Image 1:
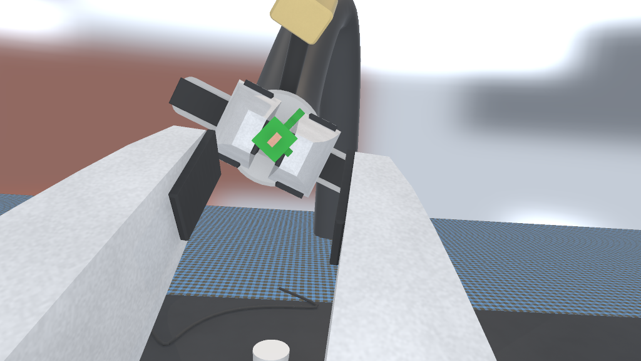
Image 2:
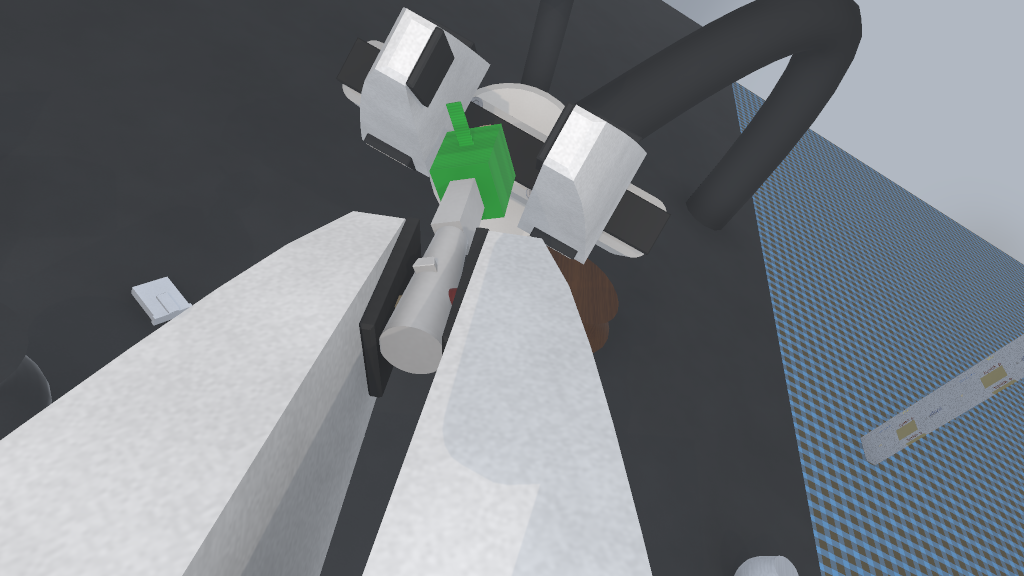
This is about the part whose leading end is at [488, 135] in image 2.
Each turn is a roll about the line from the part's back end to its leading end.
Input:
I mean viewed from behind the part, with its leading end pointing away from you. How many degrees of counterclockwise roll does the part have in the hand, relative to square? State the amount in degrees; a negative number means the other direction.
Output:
17.6
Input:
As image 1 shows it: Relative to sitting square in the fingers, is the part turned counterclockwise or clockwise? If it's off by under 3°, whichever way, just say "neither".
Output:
Clockwise
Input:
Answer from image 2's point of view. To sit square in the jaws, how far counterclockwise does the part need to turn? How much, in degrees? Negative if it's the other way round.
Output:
-17.6
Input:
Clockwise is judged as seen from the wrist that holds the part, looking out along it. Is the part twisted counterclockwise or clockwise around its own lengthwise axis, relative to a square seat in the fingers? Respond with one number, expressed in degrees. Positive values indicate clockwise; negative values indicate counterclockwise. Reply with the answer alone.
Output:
-17.6
